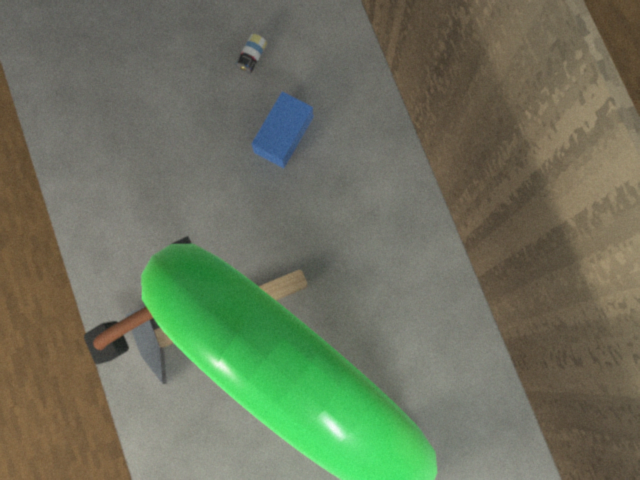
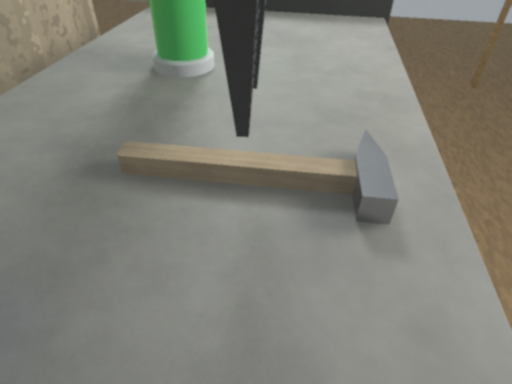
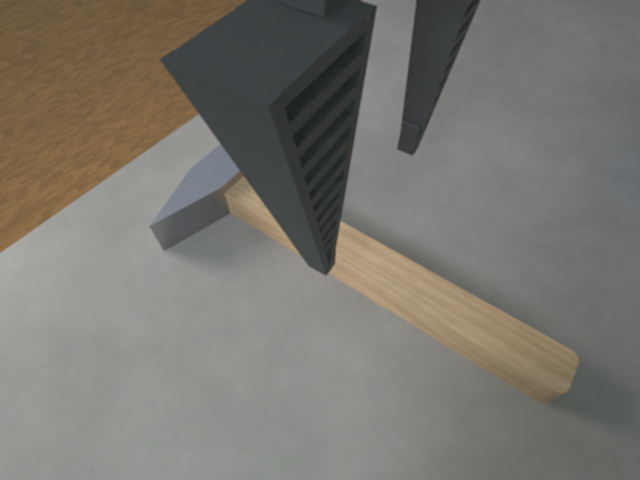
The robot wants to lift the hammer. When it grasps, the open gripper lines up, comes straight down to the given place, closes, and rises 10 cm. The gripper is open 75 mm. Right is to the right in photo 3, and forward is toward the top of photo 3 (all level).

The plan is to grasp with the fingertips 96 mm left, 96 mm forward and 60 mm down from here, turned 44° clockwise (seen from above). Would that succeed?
No
